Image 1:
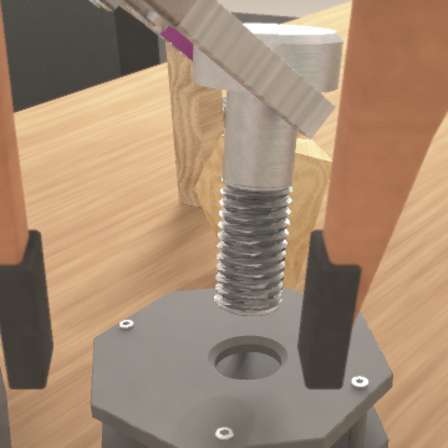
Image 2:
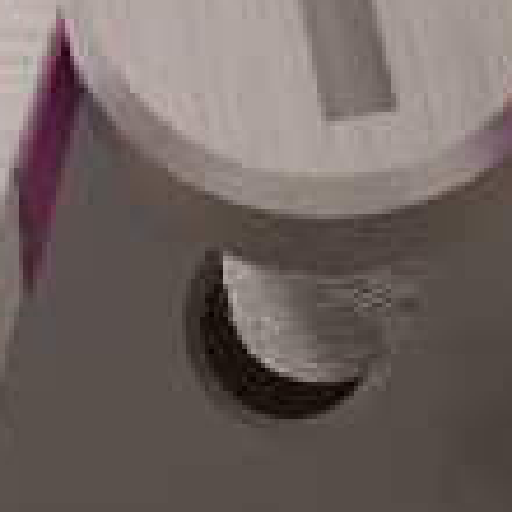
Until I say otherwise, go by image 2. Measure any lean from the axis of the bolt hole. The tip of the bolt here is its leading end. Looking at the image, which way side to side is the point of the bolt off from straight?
Right

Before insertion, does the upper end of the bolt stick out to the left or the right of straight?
left

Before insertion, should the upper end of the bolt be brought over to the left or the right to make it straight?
right

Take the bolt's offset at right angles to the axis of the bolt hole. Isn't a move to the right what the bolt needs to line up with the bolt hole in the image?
No

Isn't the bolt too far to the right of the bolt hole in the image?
Yes

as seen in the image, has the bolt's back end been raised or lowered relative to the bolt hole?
it's been raised.

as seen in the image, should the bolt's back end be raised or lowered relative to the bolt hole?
it should be lowered.
